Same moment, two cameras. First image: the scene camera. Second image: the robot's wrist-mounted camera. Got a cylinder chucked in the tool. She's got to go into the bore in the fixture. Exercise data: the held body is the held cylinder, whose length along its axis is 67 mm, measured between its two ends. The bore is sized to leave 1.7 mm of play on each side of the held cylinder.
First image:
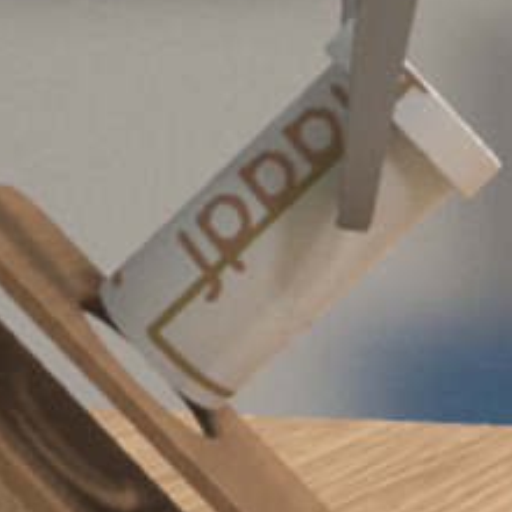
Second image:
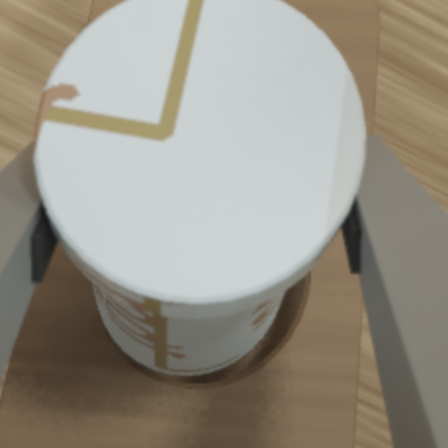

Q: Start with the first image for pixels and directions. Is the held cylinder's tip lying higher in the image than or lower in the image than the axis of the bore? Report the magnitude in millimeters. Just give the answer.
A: 1 mm higher
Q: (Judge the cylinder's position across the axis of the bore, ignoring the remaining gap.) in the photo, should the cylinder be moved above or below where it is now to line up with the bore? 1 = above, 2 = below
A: 2
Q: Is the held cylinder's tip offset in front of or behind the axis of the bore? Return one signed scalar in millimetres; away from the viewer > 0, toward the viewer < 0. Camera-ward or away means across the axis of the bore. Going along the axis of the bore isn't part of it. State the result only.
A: 2
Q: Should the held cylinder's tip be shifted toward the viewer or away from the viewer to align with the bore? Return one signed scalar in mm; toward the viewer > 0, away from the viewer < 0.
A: 2
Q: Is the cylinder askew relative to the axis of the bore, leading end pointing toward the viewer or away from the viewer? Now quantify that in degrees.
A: 3° away
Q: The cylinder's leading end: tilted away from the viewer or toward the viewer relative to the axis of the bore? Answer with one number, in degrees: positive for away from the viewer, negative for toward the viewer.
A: 3
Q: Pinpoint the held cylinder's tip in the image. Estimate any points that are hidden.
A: [161, 345]
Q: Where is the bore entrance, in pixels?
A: [151, 365]
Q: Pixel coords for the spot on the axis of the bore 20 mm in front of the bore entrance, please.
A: [231, 287]
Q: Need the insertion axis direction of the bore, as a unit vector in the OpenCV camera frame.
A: [-0.72, 0.70, 0.01]
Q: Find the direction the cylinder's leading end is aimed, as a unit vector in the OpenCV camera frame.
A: [-0.72, 0.69, 0.07]
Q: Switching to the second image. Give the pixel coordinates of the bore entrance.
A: [203, 269]
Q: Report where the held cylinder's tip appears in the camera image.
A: [191, 271]
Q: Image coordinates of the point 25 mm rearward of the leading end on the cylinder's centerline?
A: [194, 229]
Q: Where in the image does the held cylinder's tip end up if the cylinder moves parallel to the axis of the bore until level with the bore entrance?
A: [191, 276]
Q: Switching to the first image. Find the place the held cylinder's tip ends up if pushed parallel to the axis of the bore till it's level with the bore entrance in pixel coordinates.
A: [148, 358]
